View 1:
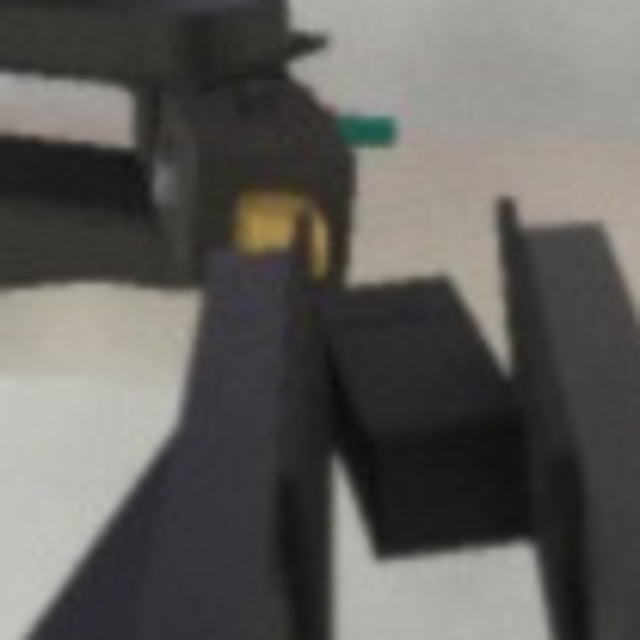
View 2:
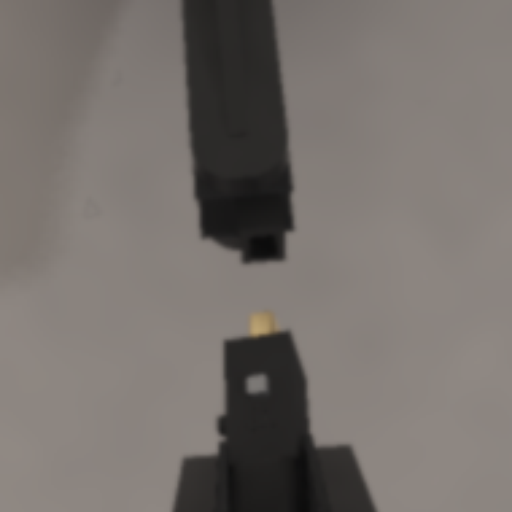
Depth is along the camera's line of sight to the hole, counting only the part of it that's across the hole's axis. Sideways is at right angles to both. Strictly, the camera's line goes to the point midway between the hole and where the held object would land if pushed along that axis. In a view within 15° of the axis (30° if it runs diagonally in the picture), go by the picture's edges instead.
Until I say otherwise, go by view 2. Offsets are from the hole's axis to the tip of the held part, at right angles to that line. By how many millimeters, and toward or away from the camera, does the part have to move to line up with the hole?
4 mm away from the camera.
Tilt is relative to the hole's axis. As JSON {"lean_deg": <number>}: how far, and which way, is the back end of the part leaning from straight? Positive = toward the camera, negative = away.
{"lean_deg": 3}
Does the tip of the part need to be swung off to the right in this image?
No.
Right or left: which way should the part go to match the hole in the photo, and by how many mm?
Right, 1 mm
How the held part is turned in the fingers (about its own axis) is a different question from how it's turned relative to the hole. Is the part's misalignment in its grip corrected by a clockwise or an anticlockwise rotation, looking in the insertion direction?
Clockwise
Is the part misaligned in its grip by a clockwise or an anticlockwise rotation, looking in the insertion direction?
Anticlockwise
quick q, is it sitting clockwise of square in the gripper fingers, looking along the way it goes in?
no
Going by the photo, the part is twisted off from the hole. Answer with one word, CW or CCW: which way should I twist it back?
CW
